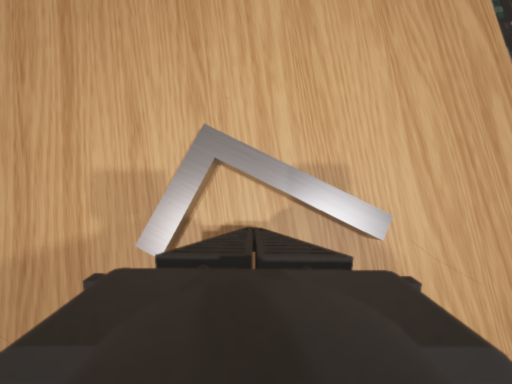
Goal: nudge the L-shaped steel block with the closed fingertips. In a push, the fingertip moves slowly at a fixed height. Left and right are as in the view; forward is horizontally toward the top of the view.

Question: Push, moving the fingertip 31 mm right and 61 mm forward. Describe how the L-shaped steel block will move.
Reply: It slides, and turns counterclockwise by about 20° (seen from above).

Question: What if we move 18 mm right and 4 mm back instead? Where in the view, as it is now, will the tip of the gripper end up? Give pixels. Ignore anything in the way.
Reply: [279, 237]
